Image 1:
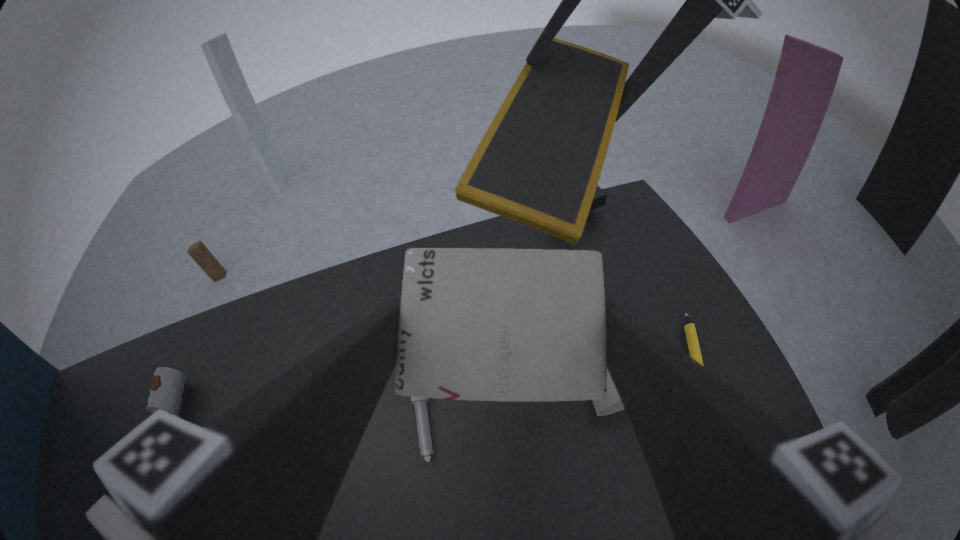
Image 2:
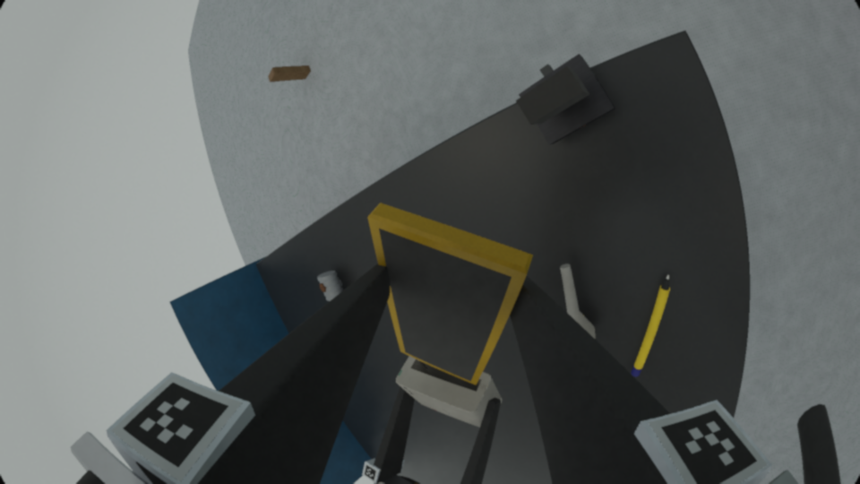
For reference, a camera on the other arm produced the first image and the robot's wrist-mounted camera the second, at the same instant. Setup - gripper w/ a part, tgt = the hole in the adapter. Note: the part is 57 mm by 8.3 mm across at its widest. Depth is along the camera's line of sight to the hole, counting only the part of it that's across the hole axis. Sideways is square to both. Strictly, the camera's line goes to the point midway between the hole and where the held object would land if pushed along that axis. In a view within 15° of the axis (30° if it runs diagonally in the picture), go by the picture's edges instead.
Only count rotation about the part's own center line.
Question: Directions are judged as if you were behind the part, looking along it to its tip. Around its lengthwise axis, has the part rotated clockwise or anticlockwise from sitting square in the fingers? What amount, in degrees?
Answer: clockwise, 22 degrees
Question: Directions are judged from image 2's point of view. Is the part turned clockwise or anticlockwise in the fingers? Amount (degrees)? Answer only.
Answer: clockwise, 22 degrees
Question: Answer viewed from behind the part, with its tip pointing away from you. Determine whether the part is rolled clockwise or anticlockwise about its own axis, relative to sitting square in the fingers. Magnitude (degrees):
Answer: clockwise, 22 degrees
